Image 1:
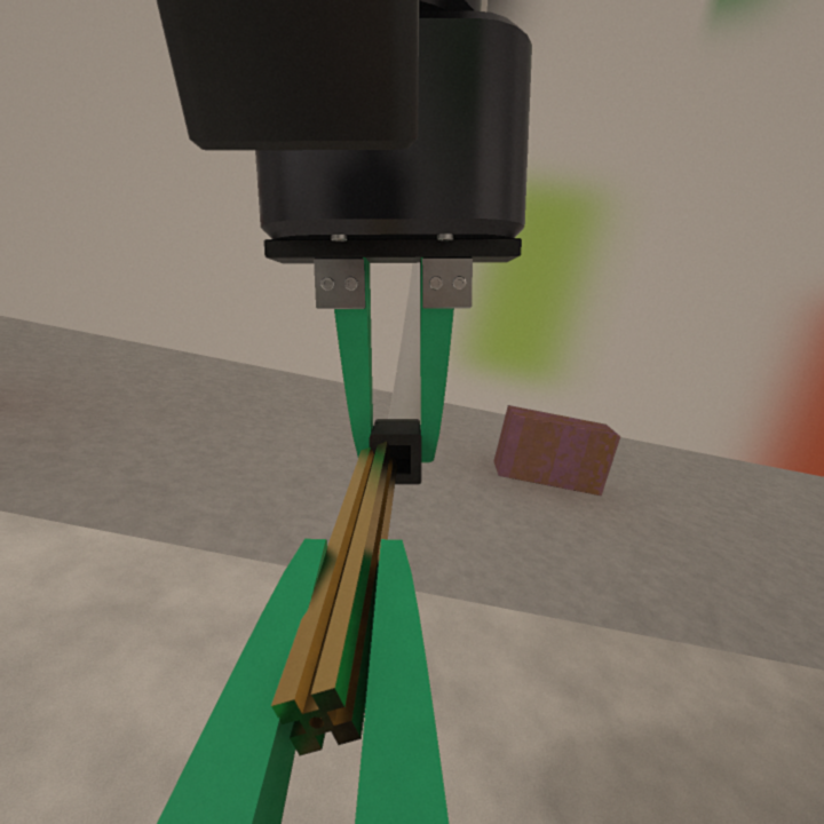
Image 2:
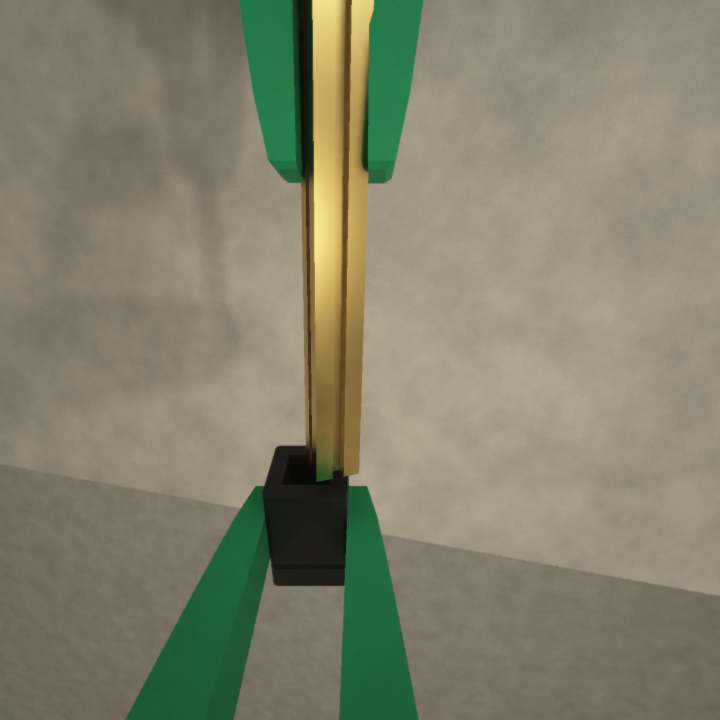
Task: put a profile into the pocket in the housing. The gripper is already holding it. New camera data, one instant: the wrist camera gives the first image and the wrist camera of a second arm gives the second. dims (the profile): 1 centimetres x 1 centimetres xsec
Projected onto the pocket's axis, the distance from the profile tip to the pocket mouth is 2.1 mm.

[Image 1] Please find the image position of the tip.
[379, 458]
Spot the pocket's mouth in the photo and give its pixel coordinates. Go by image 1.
[395, 459]
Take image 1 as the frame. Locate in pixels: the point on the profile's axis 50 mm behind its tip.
[362, 529]
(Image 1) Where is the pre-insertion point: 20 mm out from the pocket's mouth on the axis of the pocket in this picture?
[393, 477]
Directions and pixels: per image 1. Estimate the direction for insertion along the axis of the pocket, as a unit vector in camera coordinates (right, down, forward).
[-0.01, -0.18, 0.98]
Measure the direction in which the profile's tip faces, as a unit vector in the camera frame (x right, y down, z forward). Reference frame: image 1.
[0.02, -0.27, 0.96]
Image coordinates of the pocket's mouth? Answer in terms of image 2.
[308, 469]
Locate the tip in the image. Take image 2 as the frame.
[331, 465]
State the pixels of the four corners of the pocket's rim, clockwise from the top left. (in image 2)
[289, 454], [332, 454], [329, 484], [281, 484]
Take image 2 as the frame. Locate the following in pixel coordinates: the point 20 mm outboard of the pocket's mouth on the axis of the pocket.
[303, 396]
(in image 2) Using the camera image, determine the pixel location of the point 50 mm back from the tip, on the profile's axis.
[333, 246]
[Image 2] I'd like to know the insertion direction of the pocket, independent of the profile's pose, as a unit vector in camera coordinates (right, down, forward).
[0.00, 0.91, 0.42]
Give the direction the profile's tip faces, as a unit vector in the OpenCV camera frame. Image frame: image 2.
[-0.03, 0.94, 0.33]
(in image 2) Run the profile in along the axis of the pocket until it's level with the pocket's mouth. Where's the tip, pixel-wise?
[332, 472]
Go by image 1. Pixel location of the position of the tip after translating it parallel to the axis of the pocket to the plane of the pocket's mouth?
[379, 456]
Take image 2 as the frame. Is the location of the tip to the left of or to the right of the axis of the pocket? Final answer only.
Right
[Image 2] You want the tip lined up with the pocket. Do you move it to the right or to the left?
Left
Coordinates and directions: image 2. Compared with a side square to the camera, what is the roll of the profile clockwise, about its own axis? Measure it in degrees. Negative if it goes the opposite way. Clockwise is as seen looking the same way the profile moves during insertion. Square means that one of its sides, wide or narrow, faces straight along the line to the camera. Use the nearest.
-17
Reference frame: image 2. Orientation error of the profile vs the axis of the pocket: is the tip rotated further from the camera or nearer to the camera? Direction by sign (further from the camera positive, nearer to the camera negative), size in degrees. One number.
-5
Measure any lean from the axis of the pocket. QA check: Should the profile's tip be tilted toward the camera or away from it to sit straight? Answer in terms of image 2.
The tip should be tilted 5° away from the camera.
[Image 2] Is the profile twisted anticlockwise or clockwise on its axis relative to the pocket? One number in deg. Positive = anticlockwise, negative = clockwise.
20
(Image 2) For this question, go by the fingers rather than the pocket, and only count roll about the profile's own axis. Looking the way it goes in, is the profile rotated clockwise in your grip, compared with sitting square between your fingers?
No
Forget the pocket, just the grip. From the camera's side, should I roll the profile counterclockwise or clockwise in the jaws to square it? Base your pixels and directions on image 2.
clockwise
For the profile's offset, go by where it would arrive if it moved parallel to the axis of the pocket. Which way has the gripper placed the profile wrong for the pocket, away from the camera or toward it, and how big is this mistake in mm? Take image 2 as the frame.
Toward the camera, 2 mm.
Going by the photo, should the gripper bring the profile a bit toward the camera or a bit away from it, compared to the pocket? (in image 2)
A bit away from the camera, 2 mm.
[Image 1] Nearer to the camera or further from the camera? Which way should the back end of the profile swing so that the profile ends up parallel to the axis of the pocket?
Nearer
